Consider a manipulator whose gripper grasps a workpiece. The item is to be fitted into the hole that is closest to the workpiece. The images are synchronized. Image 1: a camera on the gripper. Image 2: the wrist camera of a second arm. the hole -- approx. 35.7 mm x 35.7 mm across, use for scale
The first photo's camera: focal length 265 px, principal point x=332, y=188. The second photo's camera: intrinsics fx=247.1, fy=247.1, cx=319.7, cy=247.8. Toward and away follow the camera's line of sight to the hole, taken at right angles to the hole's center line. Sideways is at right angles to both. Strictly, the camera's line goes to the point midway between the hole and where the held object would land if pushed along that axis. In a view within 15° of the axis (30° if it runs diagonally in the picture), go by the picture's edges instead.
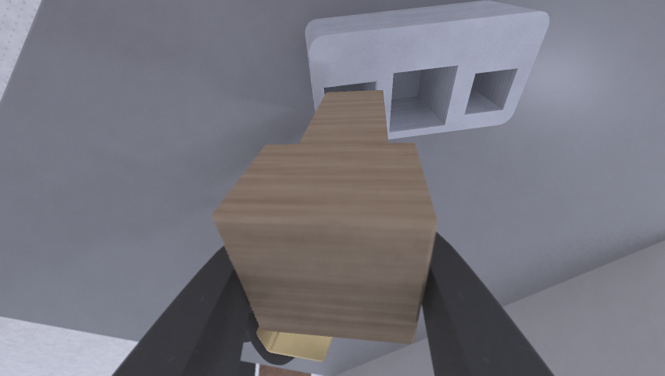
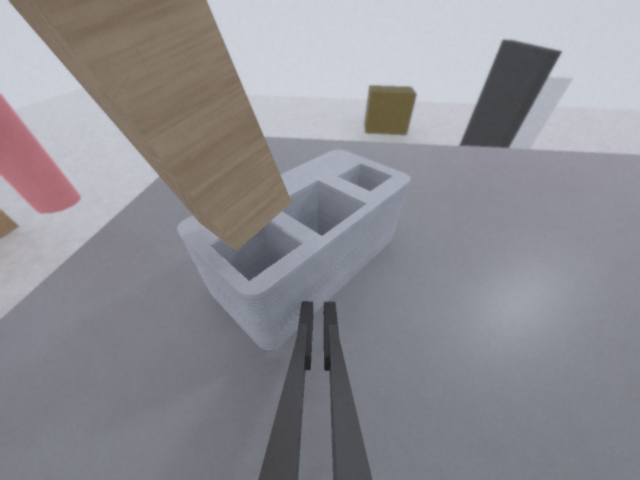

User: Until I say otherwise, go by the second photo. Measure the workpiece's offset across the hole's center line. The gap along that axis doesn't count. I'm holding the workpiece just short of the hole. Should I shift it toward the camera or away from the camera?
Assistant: I should shift it toward the camera.
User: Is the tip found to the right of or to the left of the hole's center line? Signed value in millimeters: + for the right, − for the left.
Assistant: -2.1
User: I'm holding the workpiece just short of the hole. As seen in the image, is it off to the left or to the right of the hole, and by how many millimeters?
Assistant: To the left, 2.1 mm
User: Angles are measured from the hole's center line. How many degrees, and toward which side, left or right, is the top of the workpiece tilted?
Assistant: 15 degrees, left
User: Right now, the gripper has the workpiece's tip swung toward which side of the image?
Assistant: Right
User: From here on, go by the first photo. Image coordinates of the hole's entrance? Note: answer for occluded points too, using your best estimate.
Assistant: x=351, y=110
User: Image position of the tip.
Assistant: x=354, y=118
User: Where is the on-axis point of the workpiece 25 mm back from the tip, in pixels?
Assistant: x=352, y=134
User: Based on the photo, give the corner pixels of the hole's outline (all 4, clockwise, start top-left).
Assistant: x=323, y=88, x=376, y=81, x=374, y=129, x=328, y=135
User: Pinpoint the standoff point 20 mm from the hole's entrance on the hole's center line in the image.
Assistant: x=356, y=122
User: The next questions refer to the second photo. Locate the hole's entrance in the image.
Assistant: x=256, y=243
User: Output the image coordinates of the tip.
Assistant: x=244, y=213
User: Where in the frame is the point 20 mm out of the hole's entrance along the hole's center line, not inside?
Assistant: x=249, y=214
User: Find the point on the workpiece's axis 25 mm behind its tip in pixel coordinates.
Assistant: x=217, y=170
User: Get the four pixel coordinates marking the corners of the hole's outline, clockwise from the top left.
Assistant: x=209, y=244, x=261, y=215, x=302, y=242, x=248, y=280
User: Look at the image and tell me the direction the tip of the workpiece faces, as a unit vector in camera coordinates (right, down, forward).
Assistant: [0.23, 0.62, 0.75]
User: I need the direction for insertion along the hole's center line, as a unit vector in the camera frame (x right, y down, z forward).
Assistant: [-0.01, 0.71, 0.71]
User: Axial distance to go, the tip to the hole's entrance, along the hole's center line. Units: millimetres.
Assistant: 19.7 mm
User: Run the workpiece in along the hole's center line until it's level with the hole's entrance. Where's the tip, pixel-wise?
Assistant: x=251, y=241
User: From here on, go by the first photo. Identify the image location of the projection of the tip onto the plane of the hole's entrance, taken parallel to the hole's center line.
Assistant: x=349, y=106
